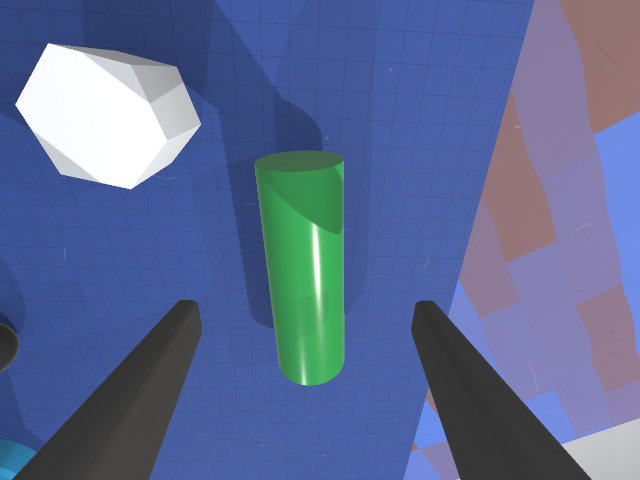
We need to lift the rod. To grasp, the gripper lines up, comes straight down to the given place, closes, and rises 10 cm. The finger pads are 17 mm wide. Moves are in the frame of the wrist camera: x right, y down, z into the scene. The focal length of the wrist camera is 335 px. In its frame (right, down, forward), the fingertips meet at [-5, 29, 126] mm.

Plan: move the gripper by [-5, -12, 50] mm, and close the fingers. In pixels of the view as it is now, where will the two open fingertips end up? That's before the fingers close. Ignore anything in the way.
[225, 270] and [378, 271]

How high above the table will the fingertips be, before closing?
16 mm

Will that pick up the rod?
Yes.

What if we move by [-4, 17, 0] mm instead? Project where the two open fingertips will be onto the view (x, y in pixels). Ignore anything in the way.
[188, 362] and [402, 361]

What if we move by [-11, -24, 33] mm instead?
[201, 248] and [370, 250]

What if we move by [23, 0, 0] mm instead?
[263, 316] and [474, 316]

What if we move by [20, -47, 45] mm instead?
[271, 203] and [427, 205]
